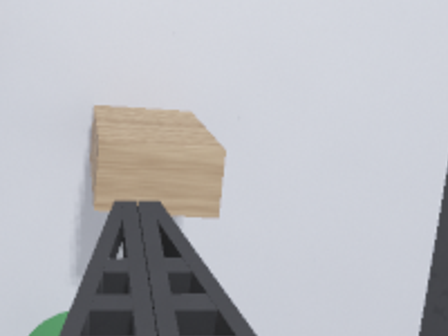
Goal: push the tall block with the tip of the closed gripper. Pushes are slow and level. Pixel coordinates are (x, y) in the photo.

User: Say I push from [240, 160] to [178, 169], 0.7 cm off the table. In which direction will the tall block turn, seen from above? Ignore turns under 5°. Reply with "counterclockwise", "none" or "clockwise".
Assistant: clockwise
